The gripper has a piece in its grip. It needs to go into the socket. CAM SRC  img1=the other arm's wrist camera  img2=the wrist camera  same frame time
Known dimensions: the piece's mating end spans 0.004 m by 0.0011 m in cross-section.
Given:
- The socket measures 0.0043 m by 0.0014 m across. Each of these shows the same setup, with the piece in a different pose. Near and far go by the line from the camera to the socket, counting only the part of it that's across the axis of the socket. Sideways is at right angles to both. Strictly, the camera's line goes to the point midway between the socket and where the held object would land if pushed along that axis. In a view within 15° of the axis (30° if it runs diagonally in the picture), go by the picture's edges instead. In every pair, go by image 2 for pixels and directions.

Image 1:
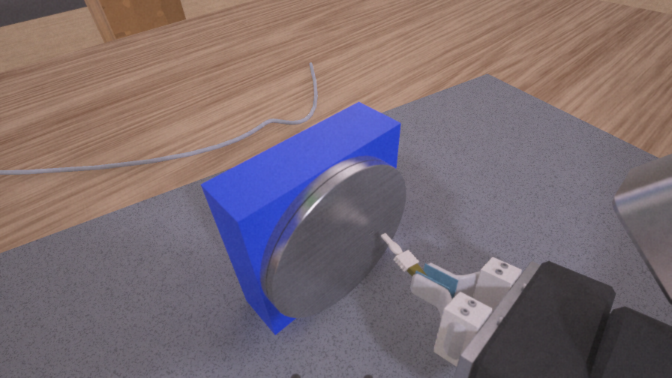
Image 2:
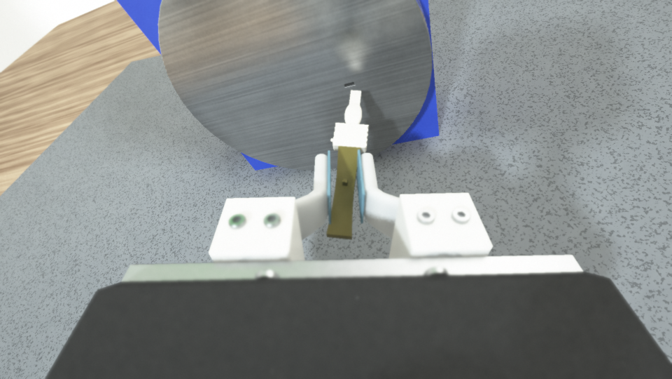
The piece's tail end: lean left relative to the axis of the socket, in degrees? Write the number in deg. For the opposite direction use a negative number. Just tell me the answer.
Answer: 4
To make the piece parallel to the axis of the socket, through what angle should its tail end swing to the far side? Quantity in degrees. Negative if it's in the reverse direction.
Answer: -11
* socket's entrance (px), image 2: [349, 84]
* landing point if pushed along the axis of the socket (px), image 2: [356, 81]
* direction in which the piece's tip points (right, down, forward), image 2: [0.12, -0.90, 0.43]

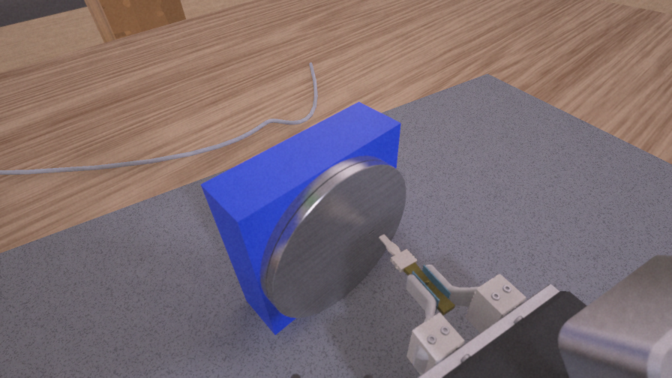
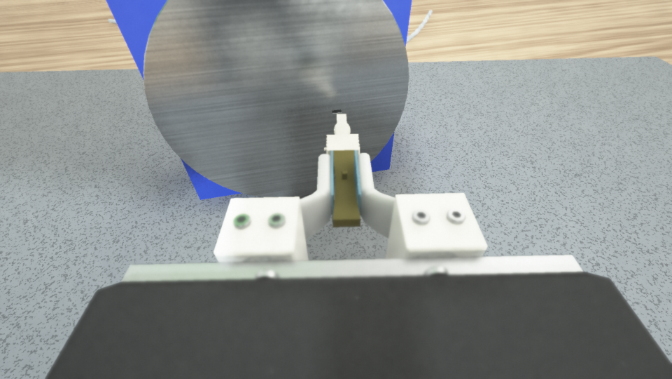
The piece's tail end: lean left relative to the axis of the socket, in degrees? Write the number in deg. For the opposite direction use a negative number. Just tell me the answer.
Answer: 11
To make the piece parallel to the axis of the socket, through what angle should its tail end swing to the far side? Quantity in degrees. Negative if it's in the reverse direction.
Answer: 4
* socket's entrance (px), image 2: [336, 111]
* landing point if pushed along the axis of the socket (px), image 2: [337, 105]
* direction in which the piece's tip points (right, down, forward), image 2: [-0.01, -0.70, 0.72]

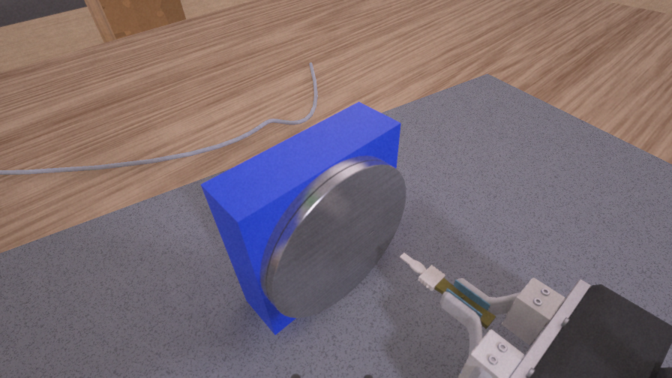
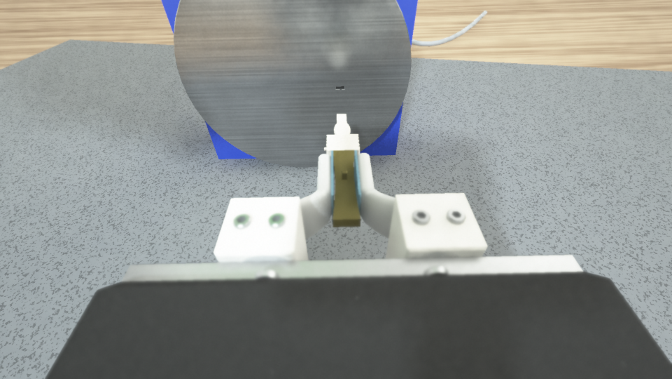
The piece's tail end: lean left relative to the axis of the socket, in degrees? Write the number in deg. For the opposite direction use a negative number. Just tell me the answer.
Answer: 0
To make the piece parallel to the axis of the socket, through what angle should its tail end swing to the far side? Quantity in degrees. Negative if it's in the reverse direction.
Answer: 0
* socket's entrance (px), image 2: [340, 88]
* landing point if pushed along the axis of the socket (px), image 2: [340, 88]
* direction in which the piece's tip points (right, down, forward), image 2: [-0.01, -0.70, 0.72]

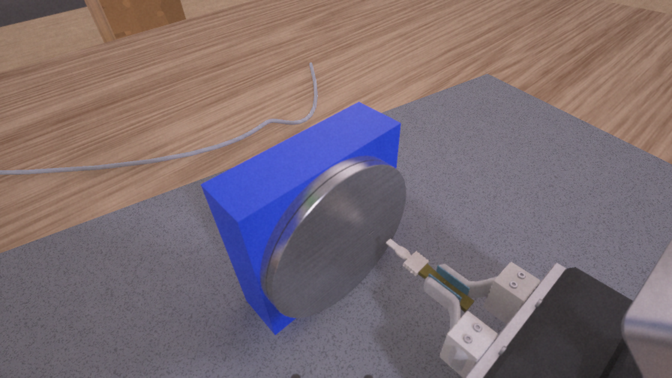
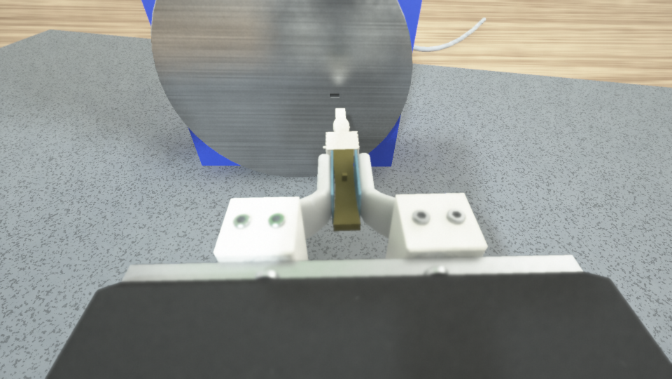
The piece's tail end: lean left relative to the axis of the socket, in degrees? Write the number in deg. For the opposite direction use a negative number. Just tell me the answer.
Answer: 0
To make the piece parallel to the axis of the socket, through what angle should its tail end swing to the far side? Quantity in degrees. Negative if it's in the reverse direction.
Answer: -5
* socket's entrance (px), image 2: [334, 95]
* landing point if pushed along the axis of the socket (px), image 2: [339, 95]
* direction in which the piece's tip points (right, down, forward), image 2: [-0.02, -0.75, 0.66]
